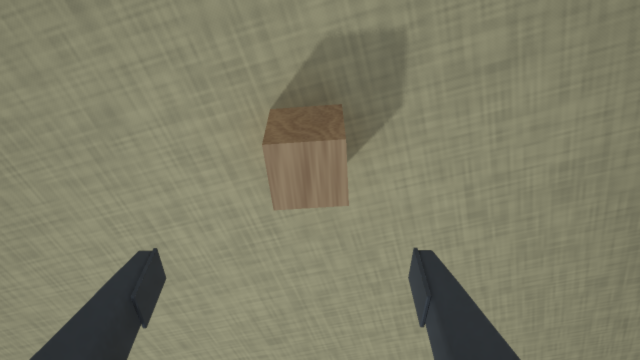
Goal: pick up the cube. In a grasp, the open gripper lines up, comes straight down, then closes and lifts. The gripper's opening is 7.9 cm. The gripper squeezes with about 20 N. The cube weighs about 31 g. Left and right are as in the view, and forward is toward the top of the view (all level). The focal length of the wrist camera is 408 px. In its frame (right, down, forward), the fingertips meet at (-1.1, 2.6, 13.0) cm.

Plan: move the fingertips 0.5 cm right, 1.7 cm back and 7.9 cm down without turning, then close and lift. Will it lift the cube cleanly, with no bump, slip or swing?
Yes.

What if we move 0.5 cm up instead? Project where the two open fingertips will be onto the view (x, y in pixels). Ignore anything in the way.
(157, 275) and (413, 275)

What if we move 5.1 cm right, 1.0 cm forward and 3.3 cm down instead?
(322, 178) and (533, 178)

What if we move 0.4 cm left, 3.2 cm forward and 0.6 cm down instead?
(130, 167) and (406, 167)

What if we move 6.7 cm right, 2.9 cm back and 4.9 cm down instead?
(357, 229) and (529, 228)
